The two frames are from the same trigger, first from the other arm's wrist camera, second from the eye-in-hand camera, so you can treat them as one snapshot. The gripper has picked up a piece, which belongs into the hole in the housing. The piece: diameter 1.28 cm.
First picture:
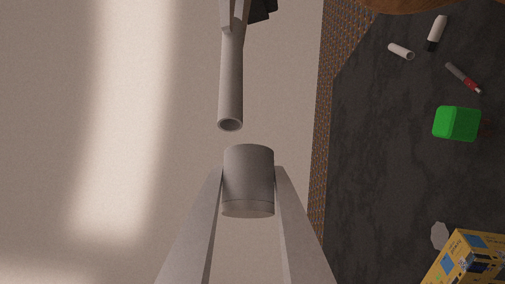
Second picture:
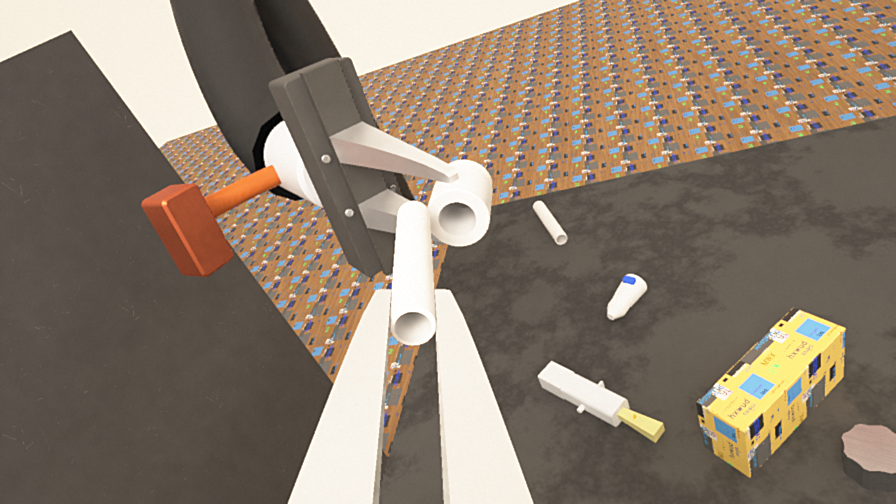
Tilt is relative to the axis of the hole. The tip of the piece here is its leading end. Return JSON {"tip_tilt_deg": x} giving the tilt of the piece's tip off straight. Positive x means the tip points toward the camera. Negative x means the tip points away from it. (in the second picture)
{"tip_tilt_deg": -7}
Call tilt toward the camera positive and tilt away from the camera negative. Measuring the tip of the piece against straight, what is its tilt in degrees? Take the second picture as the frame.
-7°
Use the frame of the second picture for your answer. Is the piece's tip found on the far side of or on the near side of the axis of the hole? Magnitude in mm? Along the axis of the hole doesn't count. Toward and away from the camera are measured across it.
1 mm to the near side
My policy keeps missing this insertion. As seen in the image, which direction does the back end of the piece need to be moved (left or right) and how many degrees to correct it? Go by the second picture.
Left, 8 degrees
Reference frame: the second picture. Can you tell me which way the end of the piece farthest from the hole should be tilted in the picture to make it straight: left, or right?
Left
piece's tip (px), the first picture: (229, 124)
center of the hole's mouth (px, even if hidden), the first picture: (249, 152)
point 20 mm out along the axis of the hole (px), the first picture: (249, 118)
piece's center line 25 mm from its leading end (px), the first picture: (231, 87)
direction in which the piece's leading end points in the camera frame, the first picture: [0.01, 0.85, -0.53]
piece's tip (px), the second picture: (413, 216)
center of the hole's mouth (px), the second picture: (457, 219)
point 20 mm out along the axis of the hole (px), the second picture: (452, 243)
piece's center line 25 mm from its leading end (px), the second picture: (413, 243)
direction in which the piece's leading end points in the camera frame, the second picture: [-0.05, -0.45, 0.89]
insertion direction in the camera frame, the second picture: [0.11, -0.51, 0.85]
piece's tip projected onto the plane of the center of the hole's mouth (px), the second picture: (417, 205)
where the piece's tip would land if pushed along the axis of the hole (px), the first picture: (229, 142)
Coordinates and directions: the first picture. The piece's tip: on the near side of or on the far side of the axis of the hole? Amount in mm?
14 mm to the near side
